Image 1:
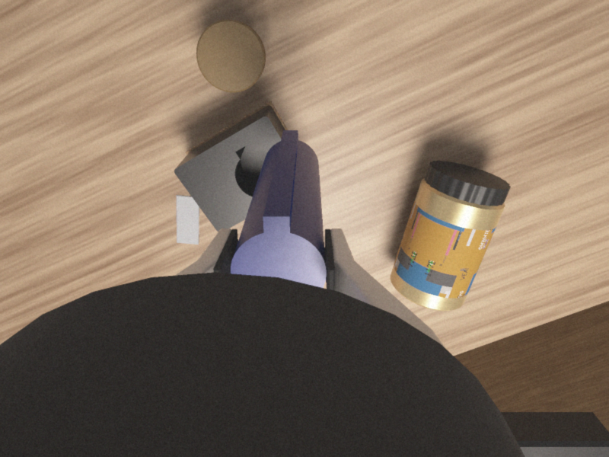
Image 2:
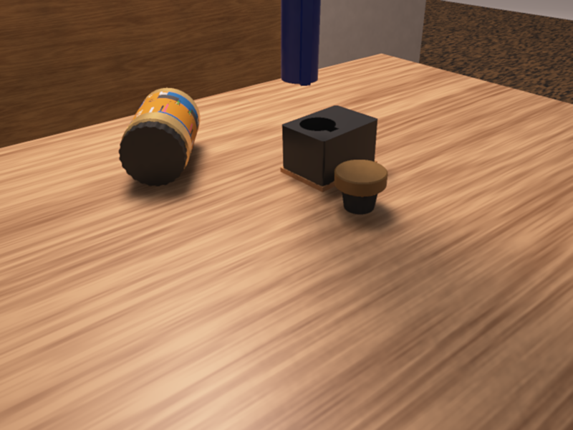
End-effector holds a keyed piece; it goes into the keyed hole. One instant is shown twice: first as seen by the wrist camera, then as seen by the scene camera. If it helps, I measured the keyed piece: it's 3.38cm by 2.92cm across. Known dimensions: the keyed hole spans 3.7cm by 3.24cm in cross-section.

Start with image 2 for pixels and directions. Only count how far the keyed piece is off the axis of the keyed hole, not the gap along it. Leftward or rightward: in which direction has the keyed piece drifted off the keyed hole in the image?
Leftward
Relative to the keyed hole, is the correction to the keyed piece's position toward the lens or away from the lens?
Away from the lens
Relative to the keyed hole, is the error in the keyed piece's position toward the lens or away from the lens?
Toward the lens
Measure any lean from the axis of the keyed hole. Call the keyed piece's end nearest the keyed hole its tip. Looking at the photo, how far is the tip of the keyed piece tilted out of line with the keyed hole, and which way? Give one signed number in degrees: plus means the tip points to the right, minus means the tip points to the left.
-2°
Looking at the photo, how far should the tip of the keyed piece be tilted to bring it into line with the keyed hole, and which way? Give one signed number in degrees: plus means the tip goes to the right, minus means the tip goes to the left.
2°
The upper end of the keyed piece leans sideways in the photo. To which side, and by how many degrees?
Right, 2°
